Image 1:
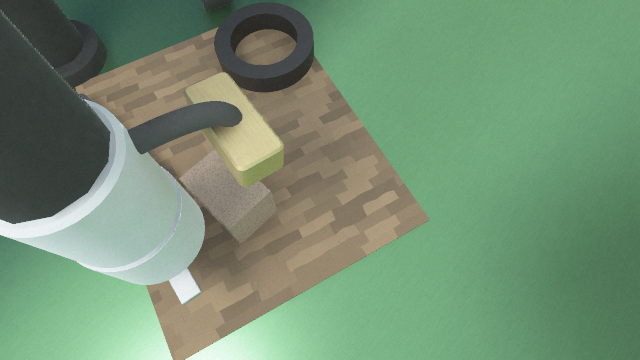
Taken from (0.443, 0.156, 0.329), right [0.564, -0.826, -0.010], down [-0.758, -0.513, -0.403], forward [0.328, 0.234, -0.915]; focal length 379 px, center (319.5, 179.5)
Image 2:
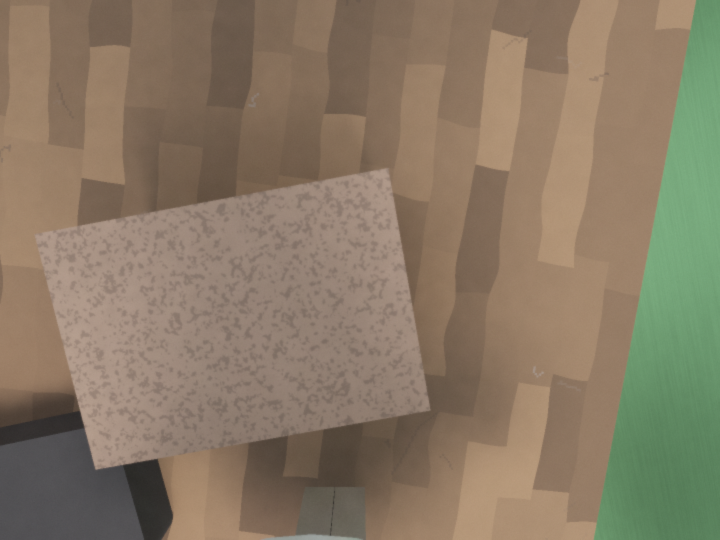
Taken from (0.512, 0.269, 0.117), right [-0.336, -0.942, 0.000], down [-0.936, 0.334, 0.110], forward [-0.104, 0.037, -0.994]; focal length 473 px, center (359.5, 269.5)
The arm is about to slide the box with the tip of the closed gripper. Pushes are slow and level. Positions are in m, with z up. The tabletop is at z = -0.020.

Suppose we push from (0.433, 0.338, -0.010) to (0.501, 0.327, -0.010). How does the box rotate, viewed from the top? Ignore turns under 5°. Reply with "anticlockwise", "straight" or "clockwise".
clockwise
